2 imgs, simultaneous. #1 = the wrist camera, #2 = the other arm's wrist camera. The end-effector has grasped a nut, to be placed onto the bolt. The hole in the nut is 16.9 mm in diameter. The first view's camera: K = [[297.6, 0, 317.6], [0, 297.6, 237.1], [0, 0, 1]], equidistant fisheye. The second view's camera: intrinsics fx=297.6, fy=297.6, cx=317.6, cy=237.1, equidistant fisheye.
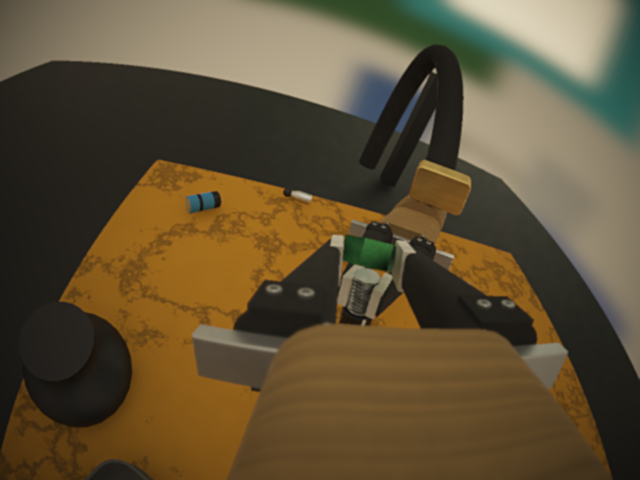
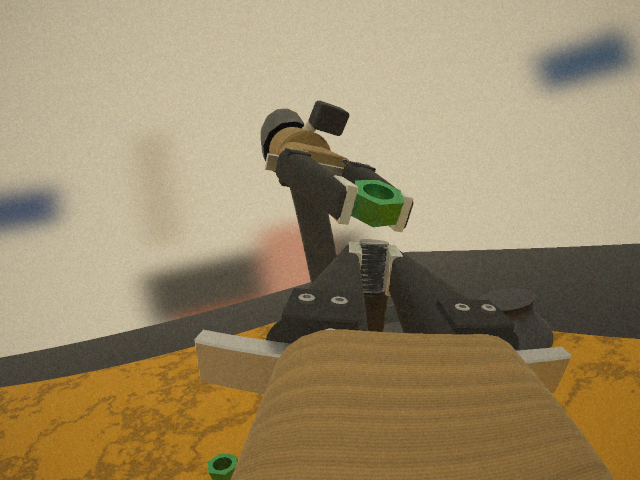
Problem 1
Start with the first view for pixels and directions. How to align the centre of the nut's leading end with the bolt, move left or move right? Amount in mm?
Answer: right, 2.0 mm
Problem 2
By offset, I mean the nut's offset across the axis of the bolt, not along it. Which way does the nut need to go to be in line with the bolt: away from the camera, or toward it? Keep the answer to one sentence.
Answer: It needs to go away from the camera.
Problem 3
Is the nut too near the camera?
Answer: Yes
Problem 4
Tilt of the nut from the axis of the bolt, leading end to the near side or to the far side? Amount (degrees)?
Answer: near side, 30 deg
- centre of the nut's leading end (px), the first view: x=366, y=266
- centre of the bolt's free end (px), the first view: x=367, y=275
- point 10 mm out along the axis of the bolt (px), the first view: x=371, y=261
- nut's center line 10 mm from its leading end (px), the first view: x=370, y=247
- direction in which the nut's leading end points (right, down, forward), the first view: [-0.23, 0.97, -0.01]
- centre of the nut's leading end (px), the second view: x=372, y=213
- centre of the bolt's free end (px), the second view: x=374, y=241
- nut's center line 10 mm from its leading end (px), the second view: x=377, y=197
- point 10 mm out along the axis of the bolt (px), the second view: x=376, y=221
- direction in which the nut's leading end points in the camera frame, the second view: [-0.14, 0.79, 0.59]
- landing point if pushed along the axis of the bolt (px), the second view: x=370, y=238
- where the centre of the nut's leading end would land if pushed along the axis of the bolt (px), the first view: x=361, y=286
